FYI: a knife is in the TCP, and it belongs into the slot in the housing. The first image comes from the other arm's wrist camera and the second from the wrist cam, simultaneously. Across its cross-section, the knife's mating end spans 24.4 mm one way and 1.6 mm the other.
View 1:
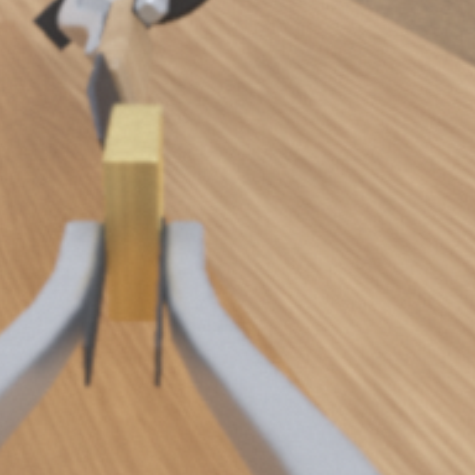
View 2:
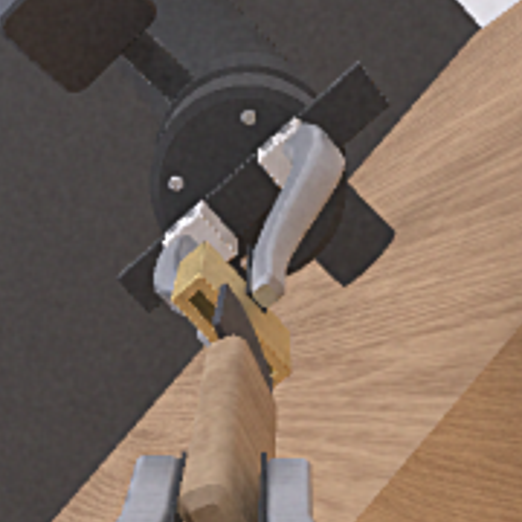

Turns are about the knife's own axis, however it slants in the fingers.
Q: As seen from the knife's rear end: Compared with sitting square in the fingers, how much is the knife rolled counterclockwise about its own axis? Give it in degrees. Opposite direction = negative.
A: +24
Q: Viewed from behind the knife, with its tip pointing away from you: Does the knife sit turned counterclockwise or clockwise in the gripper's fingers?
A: counterclockwise
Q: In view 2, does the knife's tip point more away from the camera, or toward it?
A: away
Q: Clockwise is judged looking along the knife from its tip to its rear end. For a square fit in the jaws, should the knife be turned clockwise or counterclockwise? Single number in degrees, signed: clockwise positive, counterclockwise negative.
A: -24
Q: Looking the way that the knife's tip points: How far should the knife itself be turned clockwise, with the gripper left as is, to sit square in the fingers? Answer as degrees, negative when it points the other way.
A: +24
